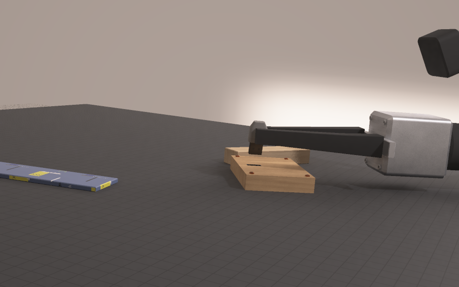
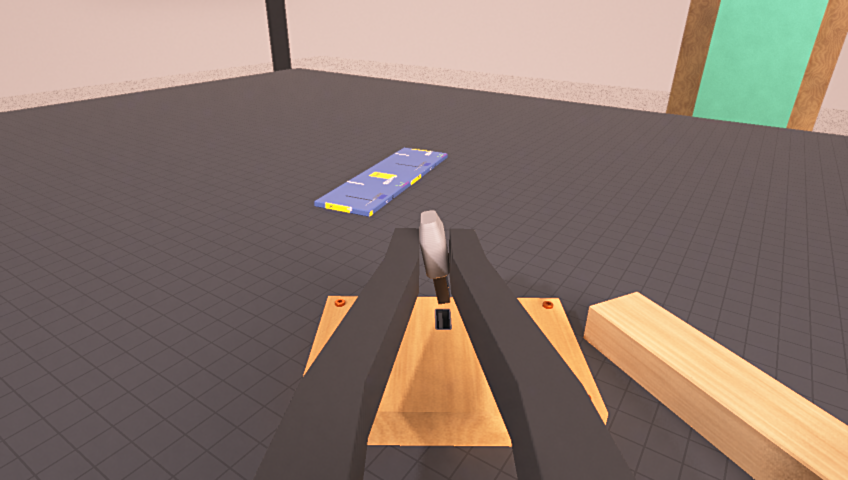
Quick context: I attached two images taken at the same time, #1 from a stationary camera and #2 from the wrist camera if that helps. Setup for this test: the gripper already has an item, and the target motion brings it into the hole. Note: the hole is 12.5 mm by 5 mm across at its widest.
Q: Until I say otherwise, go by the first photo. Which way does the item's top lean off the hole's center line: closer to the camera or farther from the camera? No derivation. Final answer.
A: Closer

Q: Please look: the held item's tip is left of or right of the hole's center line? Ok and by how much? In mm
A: 0.0 mm
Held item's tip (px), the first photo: [254, 153]
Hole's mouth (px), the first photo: [253, 165]
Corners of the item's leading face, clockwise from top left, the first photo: [248, 152], [260, 153], [261, 155], [248, 154]
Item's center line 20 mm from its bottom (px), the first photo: [257, 133]
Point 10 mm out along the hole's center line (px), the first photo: [254, 154]
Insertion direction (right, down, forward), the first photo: [-0.08, 0.99, 0.15]
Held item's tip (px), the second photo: [443, 294]
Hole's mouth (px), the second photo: [443, 318]
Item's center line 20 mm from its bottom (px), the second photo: [434, 246]
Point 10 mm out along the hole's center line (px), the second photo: [443, 296]
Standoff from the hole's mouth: 10.6 mm
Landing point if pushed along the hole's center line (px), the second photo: [443, 318]
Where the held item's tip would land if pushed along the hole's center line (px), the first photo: [253, 165]
